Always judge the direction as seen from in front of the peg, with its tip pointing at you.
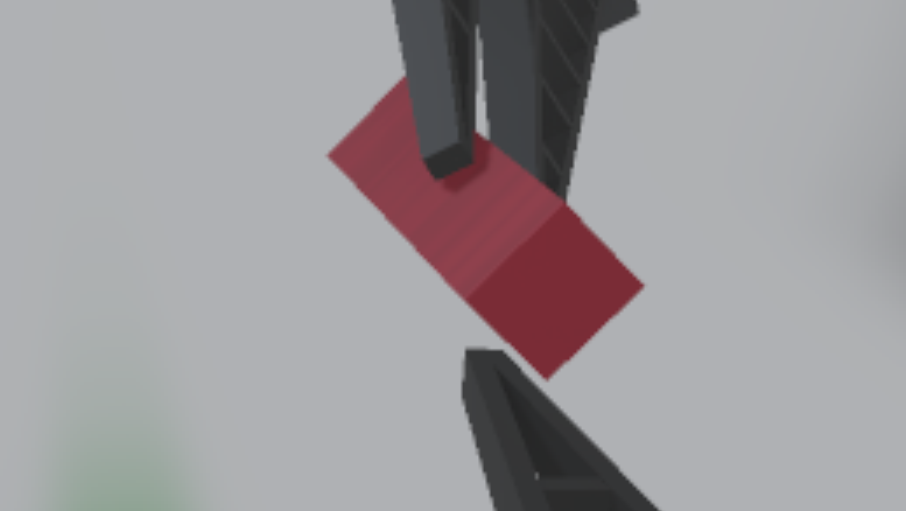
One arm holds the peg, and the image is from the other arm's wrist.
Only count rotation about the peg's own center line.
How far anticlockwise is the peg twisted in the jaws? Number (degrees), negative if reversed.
+8

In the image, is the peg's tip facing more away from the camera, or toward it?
toward
